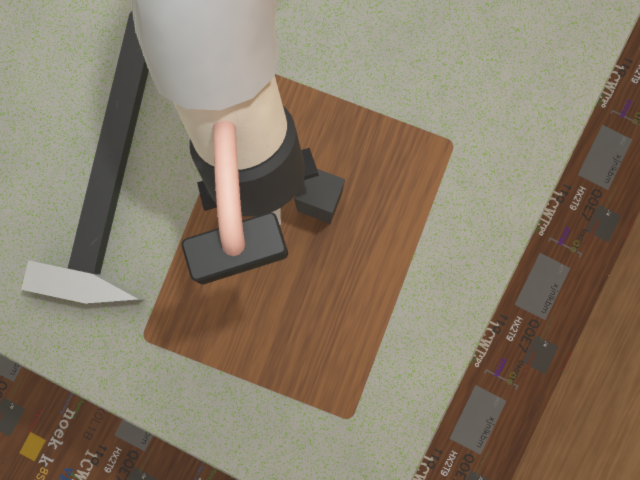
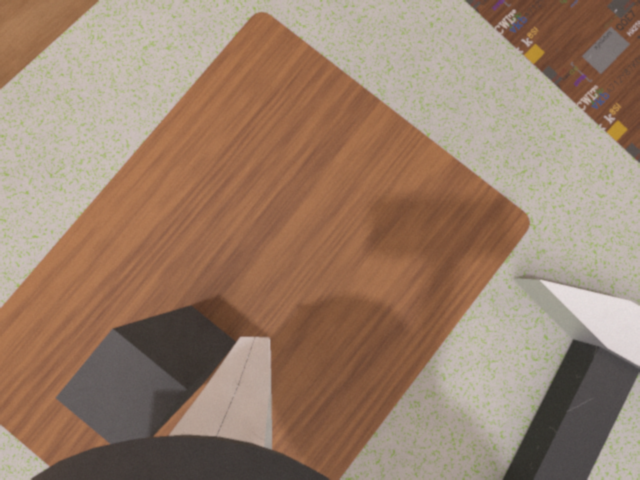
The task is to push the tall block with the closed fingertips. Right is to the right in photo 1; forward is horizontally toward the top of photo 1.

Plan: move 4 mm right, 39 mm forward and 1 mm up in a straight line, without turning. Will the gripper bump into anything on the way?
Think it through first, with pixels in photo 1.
Path of the gripper's tip: (273, 223) to (279, 176)
Height above the table: 74 mm to 75 mm
Nothing is in the way.
Answer: No.
